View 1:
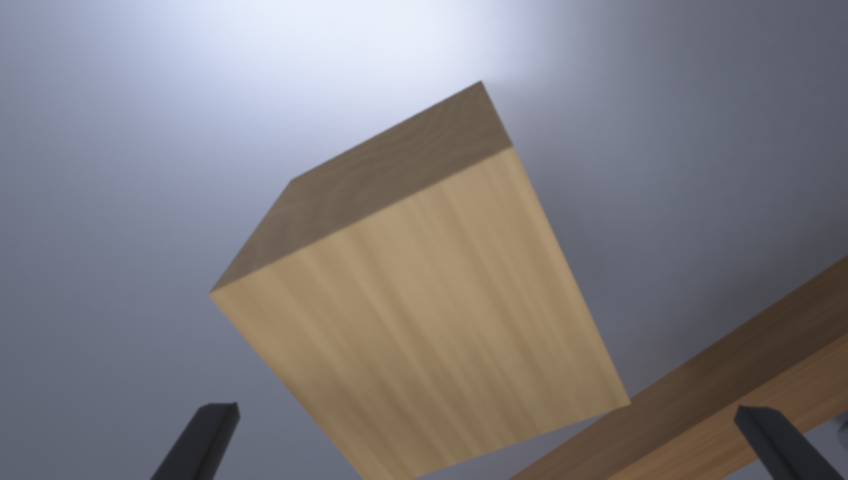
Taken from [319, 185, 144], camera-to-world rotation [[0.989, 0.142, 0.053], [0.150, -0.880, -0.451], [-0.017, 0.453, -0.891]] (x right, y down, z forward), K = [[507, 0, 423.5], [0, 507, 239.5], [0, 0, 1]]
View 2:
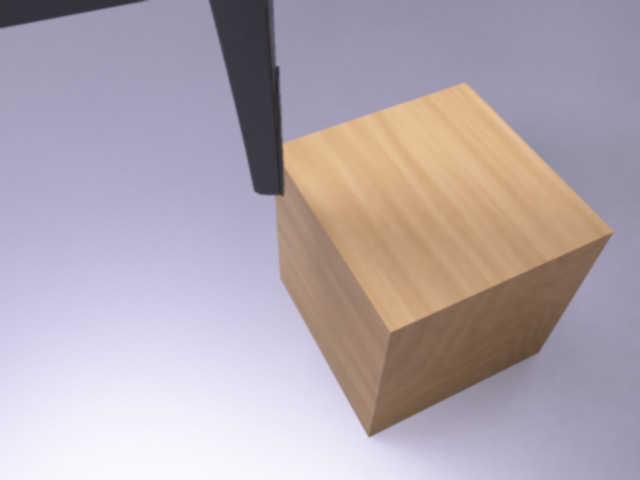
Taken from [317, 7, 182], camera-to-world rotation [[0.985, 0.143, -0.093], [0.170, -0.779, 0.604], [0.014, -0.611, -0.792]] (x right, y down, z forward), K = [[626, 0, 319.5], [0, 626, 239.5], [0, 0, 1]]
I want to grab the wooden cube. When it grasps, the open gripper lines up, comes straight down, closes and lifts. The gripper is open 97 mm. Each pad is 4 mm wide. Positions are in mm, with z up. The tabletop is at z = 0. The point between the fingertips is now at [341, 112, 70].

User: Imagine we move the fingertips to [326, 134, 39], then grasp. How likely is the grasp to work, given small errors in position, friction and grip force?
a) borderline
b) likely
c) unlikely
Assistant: a
